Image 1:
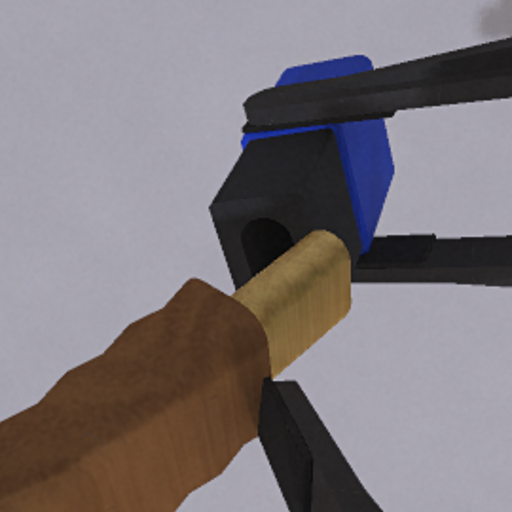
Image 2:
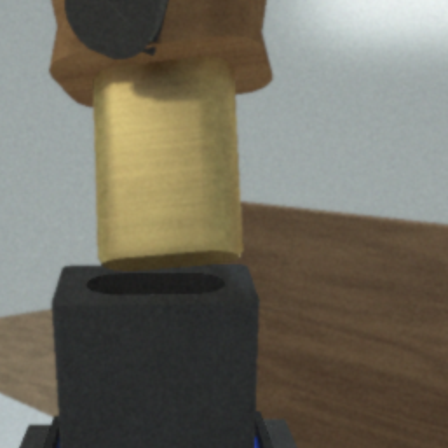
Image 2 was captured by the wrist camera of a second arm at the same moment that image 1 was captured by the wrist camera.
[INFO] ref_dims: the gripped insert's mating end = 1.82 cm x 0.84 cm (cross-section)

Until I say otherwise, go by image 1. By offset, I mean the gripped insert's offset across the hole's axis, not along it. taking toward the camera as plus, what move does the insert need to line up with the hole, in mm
-8.2 mm
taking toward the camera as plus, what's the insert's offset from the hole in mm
+8.2 mm
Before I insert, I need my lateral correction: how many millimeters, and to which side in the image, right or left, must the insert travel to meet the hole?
9.6 mm, left
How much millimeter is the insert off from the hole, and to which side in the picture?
9.6 mm to the right
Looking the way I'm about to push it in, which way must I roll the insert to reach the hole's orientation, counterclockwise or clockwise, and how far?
Counterclockwise, 15°.
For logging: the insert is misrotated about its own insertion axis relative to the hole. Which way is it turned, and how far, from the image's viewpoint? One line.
clockwise 15 degrees
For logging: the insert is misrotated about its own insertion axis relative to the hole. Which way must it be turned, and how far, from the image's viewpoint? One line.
counterclockwise 15 degrees
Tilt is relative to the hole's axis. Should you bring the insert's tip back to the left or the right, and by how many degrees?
The left, 24°
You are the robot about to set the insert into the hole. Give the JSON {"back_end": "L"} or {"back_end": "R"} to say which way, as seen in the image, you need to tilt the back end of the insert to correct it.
{"back_end": "R"}
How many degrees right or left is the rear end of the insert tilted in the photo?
24° left.
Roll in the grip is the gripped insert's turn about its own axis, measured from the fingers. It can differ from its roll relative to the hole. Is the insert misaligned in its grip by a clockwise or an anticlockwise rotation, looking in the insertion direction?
Anticlockwise
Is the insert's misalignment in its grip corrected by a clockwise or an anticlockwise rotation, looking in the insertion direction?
Clockwise
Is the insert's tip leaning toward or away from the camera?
It's leaning toward the camera.
